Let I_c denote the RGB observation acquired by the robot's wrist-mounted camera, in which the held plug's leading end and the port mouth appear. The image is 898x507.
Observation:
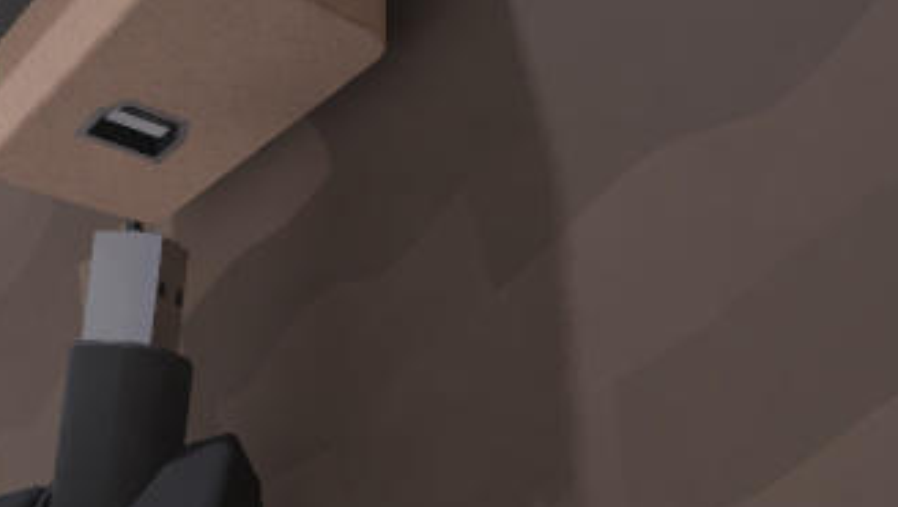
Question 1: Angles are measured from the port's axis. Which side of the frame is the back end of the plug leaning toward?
Left
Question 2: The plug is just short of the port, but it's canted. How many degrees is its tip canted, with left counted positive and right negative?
-5°
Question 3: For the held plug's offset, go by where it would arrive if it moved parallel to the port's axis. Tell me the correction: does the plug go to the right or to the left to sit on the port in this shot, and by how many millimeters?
To the left, 1.2 millimeters
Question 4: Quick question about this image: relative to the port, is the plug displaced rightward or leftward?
It's displaced rightward.
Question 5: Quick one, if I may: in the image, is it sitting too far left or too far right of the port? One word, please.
right
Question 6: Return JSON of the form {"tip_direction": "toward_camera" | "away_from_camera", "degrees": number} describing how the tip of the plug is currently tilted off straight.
{"tip_direction": "toward_camera", "degrees": 10}
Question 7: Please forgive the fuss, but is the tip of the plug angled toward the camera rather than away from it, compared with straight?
Yes
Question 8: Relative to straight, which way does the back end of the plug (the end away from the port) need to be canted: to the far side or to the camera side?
Camera side
